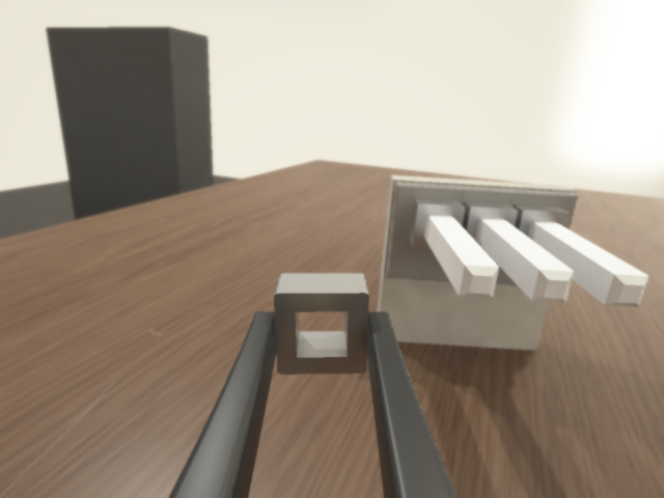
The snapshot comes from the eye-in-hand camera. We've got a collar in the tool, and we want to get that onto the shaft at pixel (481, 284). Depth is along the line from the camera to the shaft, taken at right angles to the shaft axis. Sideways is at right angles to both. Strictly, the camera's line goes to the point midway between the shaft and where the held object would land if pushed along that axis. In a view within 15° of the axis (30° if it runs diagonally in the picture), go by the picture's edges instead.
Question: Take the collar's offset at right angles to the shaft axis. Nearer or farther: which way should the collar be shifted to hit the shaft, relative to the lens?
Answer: Farther
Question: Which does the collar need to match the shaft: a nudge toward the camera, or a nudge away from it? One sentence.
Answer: It needs a nudge away from the camera.
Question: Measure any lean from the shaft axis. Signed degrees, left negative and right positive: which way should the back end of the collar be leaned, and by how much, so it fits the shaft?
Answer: -2°
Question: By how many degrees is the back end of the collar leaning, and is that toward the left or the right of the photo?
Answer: 2°, toward the right.
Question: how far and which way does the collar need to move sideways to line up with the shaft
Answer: 37.4 mm right
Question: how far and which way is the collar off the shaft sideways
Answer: 37.4 mm left
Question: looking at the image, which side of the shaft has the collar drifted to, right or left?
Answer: left
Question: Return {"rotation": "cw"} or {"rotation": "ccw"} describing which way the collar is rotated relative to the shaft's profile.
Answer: {"rotation": "ccw"}
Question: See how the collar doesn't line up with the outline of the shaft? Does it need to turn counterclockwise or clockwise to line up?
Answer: clockwise
